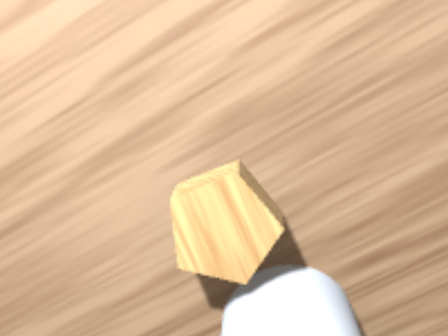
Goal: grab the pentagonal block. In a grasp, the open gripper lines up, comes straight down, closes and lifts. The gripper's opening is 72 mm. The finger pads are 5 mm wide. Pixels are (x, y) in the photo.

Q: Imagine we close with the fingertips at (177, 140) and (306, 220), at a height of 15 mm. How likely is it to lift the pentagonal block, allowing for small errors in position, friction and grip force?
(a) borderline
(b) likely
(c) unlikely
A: c
